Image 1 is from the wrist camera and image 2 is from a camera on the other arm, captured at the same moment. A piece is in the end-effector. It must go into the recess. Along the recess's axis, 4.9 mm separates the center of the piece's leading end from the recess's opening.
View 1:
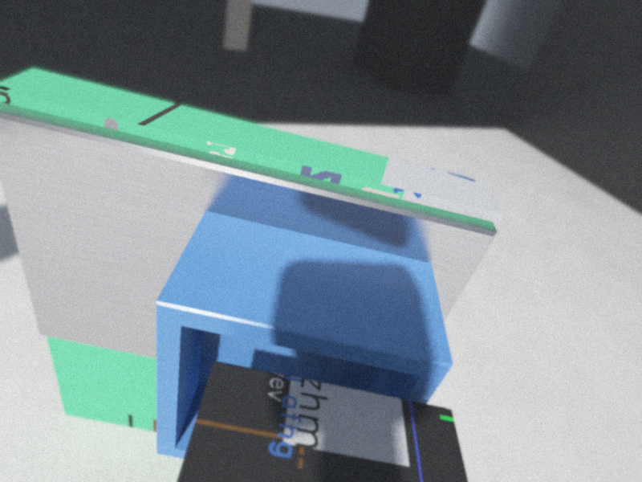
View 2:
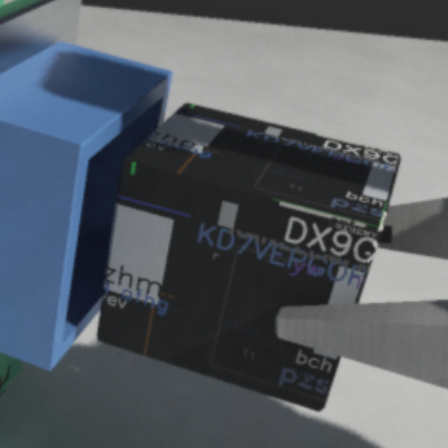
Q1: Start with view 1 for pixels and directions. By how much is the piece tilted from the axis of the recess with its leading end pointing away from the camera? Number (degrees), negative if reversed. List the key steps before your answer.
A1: If it were straight, the piece would be seen about 62° from end-on
It's seen about 61° from end-on
Its rear end leans 62 - 61 = 1° toward the camera, so its leading end points away from the camera
=> +1
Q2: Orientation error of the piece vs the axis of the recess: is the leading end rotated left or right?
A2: Left
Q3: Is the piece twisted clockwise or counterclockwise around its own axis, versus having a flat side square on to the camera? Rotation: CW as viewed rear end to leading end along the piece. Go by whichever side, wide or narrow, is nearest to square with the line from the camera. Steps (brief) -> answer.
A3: Across its leading end, its midline runs from (206, 426) to (403, 463)
Square to the camera, that would run from (206, 438) to (409, 453)
So it's rolled about 11° clockwise
=> Clockwise
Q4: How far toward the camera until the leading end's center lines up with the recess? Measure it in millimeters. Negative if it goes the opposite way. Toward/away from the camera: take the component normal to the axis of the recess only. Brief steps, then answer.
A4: View 1: leading end at (307, 445), recess at (282, 417)
View 2: leading end at (140, 217), recess at (114, 216)
Let g be the gap along the axis, d the offset away from view 1's camera, and s the offset to the right in view 1
s ≈ 6.9 mm
In view 1 it looks 5.3 mm out along the axis: 0.86 g + 0.51 d - 0.02 s = 5.3
In view 2 it looks -2.0 mm across the axis (down is positive): 0.81 d - 0.58 s = -2.0
Solving: g = 4.9 mm, d = 2.5 mm
=> +2.5
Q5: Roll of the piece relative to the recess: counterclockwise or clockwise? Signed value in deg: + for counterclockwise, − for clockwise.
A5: -2
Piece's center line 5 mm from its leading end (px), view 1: (306, 466)
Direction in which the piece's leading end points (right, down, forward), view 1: [0.04, -0.57, 0.82]
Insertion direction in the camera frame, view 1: [0.07, -0.59, 0.81]
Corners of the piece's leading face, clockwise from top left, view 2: (122, 161), (181, 105), (154, 259), (96, 335)
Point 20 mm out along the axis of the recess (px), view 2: (186, 239)
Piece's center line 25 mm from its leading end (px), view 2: (231, 242)
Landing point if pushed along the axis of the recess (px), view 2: (123, 211)
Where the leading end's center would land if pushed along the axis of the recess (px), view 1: (309, 426)
